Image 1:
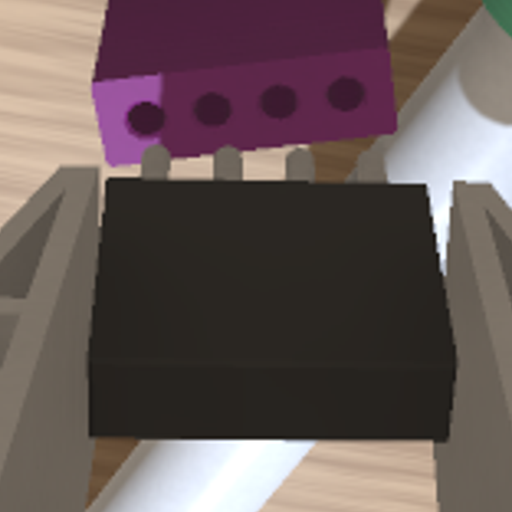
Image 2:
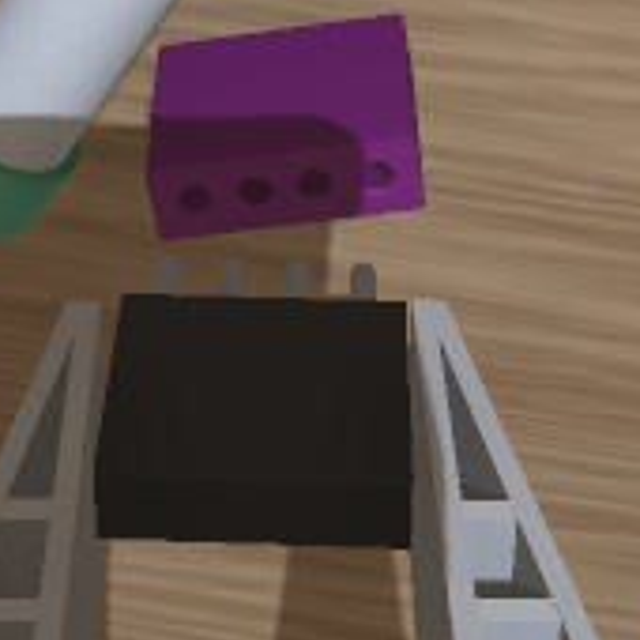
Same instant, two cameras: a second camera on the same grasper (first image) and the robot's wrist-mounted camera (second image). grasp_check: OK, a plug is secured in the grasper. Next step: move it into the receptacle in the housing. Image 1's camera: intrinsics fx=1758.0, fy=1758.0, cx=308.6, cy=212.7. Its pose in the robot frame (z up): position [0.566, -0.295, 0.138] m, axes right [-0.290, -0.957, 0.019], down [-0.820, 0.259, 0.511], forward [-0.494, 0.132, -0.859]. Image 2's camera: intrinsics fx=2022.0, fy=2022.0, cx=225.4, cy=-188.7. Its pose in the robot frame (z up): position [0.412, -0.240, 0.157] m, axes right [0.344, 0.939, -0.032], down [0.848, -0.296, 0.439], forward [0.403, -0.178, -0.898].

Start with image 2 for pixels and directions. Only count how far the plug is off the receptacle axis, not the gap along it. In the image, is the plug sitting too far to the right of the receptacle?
No
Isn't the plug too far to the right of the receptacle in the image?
No
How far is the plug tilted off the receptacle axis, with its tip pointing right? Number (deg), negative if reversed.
1
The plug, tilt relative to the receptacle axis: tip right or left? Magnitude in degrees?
1° right
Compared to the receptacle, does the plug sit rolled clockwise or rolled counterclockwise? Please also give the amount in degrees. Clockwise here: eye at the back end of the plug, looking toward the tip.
10° clockwise
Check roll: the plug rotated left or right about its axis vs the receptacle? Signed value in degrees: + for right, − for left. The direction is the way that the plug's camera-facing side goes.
10
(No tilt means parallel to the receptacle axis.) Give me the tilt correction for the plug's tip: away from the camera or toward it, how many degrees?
Toward the camera, 3°
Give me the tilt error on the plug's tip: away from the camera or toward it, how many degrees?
Away from the camera, 3°
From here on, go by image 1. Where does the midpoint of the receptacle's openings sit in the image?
(245, 108)
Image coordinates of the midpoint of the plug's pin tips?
(263, 159)
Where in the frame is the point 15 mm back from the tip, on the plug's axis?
(268, 283)
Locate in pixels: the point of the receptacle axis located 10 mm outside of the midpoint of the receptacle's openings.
(244, 173)
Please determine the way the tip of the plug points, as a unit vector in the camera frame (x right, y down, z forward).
[-0.04, -0.55, 0.83]
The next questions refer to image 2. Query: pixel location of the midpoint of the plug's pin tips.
(267, 270)
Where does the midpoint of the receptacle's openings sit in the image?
(285, 189)
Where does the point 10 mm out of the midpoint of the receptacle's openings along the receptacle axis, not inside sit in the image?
(284, 267)
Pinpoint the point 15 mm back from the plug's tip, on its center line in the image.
(259, 394)
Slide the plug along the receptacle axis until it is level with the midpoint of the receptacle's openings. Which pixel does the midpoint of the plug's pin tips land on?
(268, 198)
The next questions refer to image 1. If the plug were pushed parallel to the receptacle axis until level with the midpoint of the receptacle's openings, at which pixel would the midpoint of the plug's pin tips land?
(264, 99)
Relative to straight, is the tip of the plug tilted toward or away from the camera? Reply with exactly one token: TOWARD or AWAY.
TOWARD
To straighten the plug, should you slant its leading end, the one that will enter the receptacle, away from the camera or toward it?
away
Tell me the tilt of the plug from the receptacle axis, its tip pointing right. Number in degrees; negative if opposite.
-1
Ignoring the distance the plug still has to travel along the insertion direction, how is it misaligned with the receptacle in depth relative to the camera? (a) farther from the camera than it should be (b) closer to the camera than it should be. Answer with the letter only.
b
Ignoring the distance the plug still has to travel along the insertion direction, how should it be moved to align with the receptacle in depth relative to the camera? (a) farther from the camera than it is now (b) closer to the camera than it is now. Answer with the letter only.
a
